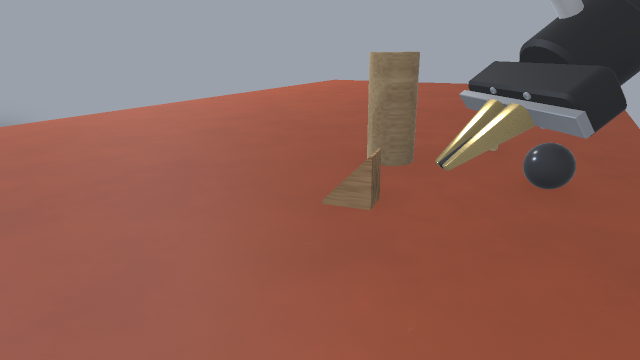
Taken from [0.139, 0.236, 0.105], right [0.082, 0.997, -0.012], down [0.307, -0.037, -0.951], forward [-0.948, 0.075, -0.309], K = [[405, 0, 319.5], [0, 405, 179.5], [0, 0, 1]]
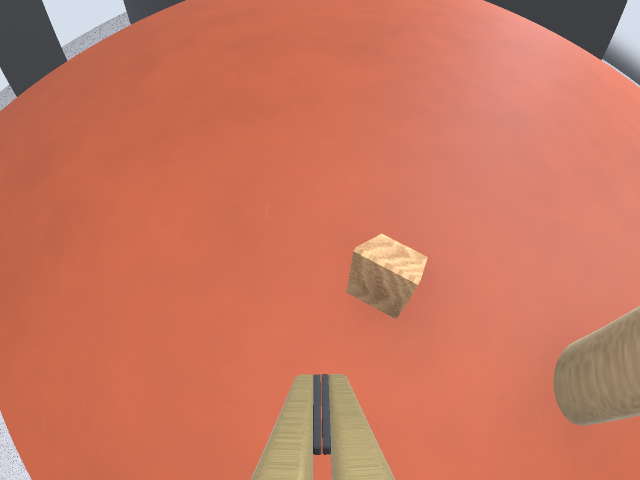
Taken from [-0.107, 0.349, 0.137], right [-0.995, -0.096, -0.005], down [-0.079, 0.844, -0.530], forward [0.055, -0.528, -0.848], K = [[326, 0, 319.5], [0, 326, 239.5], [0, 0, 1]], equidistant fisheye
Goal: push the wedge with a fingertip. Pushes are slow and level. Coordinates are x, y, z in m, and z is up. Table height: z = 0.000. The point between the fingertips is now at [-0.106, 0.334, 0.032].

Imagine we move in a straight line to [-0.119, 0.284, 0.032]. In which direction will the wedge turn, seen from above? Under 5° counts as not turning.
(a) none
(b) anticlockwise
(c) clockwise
c
